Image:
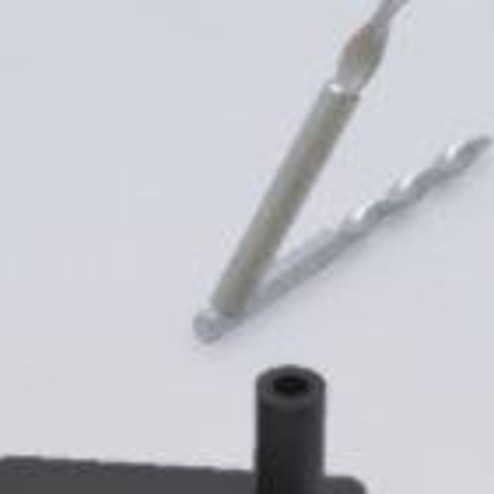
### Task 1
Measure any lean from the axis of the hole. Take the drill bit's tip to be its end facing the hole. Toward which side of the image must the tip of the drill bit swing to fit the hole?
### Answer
Right
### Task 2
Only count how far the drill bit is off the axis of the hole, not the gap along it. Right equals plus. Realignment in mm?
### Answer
8.6 mm
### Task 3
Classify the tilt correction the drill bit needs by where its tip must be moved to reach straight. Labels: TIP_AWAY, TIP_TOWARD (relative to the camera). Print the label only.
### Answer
TIP_AWAY
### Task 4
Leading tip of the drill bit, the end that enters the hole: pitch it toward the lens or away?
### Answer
Away
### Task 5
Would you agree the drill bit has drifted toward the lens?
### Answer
Yes
